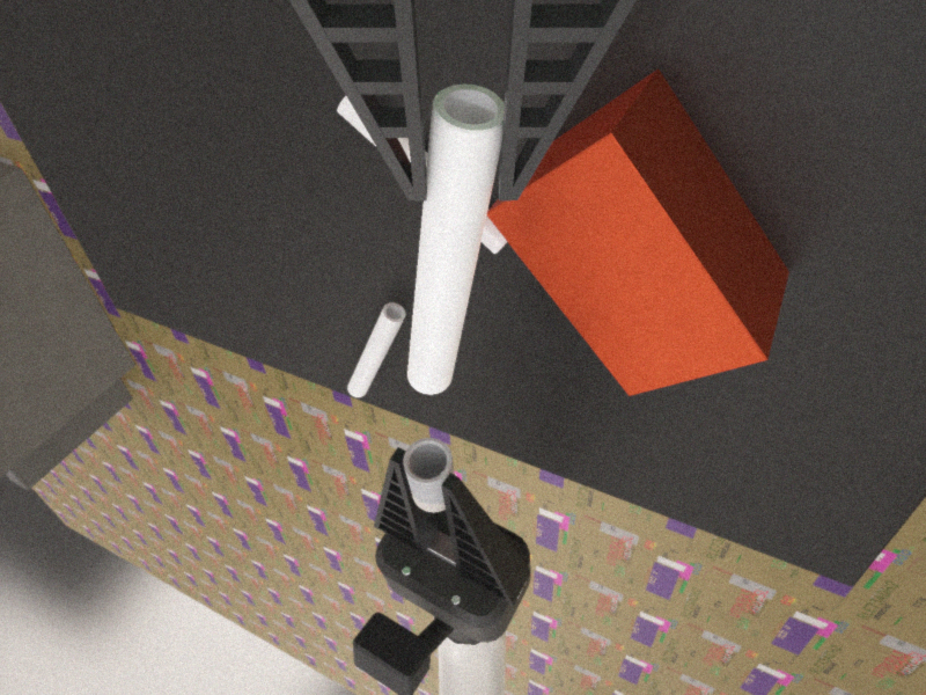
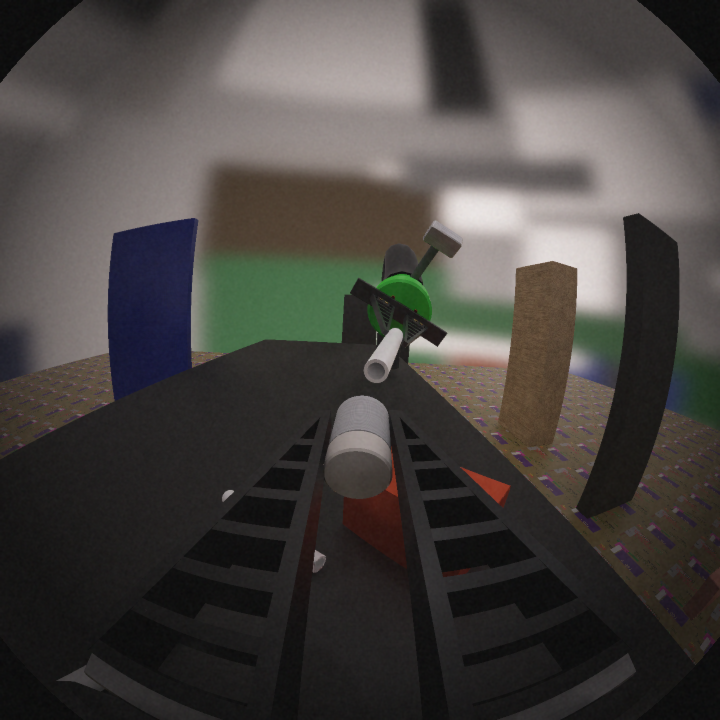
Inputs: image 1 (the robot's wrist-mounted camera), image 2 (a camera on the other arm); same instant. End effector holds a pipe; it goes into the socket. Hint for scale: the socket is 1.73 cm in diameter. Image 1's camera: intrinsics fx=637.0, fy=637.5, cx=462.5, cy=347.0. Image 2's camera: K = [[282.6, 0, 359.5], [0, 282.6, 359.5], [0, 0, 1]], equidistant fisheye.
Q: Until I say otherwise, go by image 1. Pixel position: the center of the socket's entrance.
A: (427, 459)
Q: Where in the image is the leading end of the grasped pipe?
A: (429, 374)
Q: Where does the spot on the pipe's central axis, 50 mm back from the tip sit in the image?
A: (442, 292)
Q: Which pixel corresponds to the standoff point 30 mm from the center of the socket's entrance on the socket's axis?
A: (420, 428)
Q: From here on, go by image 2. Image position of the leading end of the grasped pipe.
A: (376, 371)
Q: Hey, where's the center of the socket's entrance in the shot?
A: (362, 419)
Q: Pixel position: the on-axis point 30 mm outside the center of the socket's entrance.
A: (365, 389)
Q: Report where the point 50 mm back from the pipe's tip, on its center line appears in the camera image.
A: (386, 351)
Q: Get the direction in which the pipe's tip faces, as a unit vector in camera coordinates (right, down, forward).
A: [-0.23, 0.28, -0.93]
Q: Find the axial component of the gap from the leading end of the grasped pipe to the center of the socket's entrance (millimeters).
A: 69 mm
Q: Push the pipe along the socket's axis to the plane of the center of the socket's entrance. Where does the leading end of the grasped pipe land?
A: (375, 428)
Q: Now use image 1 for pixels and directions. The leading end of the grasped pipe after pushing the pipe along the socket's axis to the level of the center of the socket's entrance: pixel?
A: (443, 456)
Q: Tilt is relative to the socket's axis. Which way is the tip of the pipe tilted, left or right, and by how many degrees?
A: Left, 9 degrees
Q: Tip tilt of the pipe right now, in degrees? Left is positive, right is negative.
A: +9°
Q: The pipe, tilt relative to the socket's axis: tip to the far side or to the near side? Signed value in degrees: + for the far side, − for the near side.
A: 5
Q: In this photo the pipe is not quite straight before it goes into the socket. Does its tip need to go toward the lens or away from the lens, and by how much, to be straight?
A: Toward the lens, 5°
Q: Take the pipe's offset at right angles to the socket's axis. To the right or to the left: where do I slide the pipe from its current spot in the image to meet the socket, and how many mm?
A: To the left, 7 mm
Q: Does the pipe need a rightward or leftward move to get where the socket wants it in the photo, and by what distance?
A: Leftward, 7 mm
